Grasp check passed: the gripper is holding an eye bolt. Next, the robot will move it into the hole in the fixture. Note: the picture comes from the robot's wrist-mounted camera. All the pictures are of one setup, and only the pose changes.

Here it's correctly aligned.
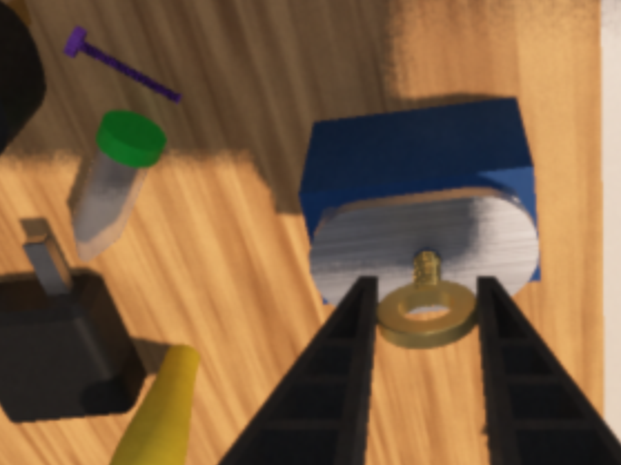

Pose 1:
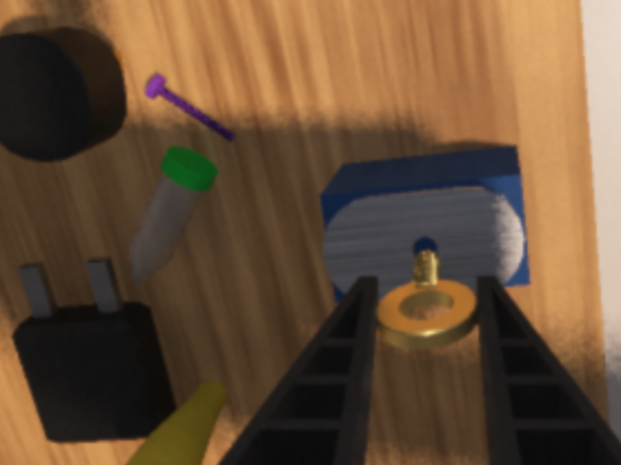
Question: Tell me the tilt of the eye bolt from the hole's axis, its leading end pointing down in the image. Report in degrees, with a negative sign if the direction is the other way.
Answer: -16
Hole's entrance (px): [425, 249]
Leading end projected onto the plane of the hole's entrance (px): [435, 241]

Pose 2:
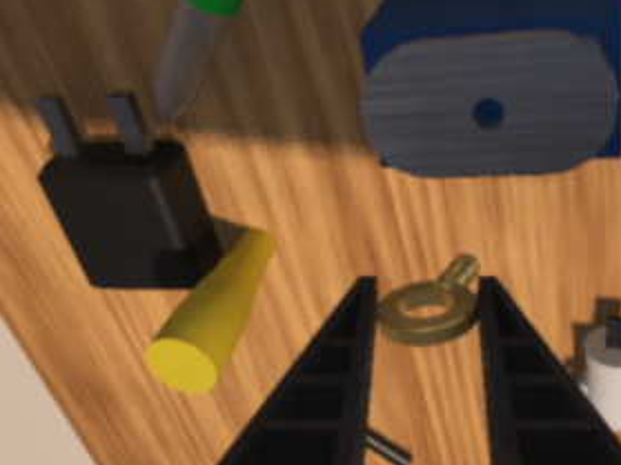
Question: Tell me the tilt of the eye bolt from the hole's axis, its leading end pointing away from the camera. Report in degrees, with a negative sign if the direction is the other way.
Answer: -4
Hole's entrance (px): [488, 114]
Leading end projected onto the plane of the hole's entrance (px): [468, 263]
